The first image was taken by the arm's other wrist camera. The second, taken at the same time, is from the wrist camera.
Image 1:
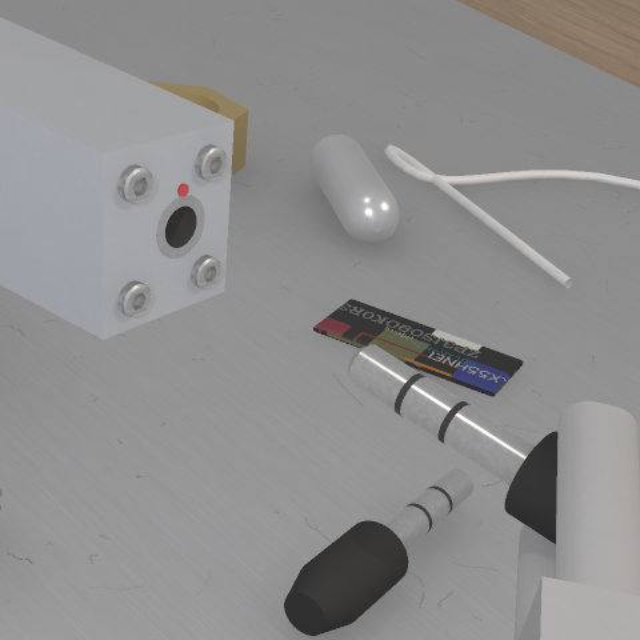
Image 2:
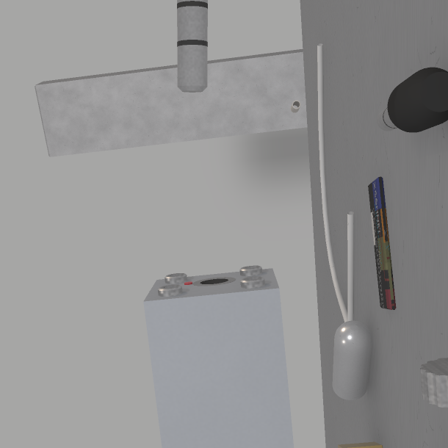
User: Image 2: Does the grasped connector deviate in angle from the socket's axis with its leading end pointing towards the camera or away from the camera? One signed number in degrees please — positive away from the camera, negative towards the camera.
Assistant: +0.7

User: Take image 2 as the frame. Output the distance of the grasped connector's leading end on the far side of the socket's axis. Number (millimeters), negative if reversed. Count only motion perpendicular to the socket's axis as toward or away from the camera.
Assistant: -10.9

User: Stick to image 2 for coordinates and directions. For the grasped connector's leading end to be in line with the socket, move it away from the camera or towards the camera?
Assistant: Away

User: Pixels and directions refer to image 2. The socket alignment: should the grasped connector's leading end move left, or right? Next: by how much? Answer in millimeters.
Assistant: 0.3 mm right

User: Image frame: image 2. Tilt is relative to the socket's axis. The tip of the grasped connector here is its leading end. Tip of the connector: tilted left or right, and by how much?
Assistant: Left by 6.4°
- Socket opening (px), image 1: (180, 227)
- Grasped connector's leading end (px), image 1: (358, 361)
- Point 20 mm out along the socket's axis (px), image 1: (280, 275)
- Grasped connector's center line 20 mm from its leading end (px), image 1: (473, 434)
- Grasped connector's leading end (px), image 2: (192, 91)
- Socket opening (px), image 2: (214, 281)
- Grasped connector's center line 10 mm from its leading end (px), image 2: (192, 42)
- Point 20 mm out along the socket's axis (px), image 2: (205, 197)
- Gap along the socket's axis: 43.2 mm
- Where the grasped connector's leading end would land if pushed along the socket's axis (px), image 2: (213, 290)
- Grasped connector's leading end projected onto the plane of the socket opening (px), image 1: (127, 246)

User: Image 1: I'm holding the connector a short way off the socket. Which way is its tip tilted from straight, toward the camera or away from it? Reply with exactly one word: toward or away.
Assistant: toward

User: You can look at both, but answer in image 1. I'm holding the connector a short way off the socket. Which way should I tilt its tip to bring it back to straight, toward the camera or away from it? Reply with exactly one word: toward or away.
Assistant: away
